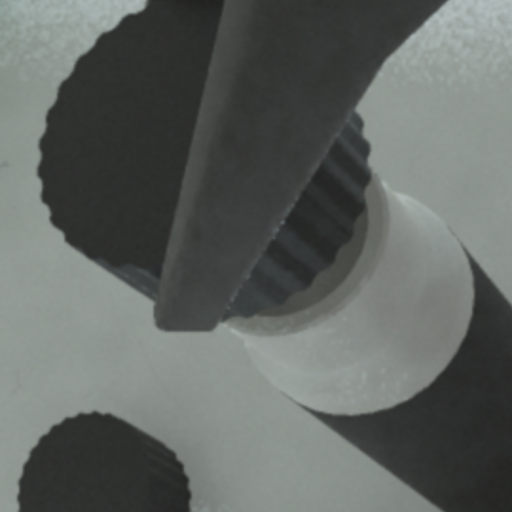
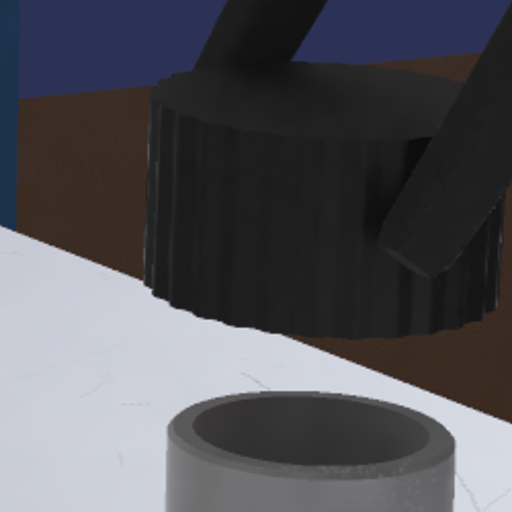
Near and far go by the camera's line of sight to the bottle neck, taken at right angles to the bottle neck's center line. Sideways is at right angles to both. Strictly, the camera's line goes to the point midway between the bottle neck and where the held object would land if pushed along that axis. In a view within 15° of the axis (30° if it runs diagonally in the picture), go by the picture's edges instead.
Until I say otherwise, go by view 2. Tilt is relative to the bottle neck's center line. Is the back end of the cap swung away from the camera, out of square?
No

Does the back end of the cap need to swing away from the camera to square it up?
Yes
